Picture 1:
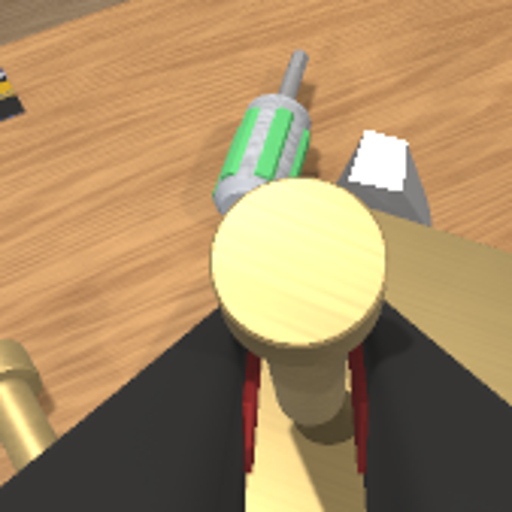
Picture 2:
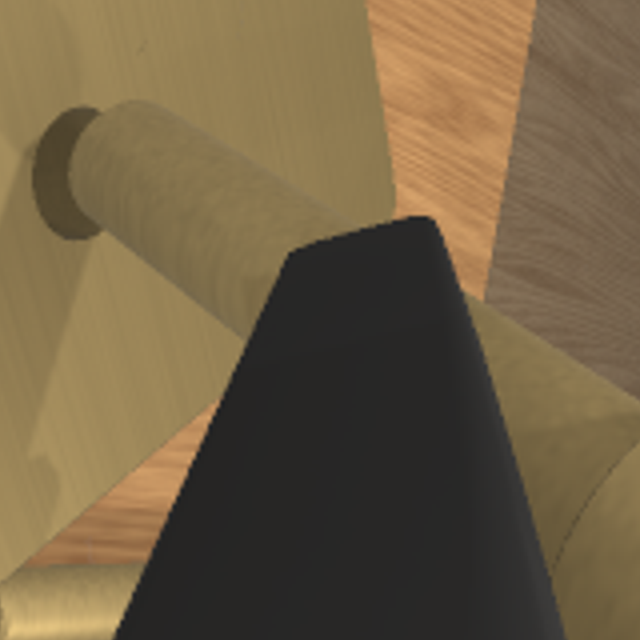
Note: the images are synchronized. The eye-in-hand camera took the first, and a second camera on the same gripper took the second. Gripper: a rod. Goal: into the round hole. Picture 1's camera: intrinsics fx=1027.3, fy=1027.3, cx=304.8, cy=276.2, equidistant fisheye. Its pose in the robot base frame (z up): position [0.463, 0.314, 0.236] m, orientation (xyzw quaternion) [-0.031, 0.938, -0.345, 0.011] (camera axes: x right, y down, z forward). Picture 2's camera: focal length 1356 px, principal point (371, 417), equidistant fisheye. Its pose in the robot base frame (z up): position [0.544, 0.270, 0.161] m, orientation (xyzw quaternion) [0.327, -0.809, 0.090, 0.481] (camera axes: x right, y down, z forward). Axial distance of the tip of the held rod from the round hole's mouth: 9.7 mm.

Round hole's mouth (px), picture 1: (328, 414)
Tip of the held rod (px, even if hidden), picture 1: (310, 392)
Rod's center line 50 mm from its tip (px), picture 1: (305, 332)
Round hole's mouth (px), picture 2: (81, 173)
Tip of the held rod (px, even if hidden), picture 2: (124, 160)
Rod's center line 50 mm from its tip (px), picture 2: (424, 370)
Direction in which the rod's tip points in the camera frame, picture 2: [-0.60, -0.46, 0.66]
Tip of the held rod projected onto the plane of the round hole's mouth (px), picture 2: (60, 156)
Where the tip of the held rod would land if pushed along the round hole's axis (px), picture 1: (310, 418)
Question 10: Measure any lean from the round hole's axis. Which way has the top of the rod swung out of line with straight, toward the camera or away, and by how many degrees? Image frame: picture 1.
Toward the camera, 23°
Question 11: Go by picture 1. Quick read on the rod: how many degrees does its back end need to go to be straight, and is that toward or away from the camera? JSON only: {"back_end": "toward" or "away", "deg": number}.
{"back_end": "away", "deg": 23}
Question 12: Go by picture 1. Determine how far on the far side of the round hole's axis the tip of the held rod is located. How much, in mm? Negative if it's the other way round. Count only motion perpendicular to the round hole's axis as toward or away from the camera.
-1
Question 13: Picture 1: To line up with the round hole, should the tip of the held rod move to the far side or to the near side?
Far side
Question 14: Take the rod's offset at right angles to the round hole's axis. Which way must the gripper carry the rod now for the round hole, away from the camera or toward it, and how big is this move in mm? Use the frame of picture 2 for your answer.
Away from the camera, 3 mm.
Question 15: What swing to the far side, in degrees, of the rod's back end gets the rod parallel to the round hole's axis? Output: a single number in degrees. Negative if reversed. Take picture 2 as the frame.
16
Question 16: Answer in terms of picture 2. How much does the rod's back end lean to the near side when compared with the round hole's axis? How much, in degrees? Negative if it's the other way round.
16
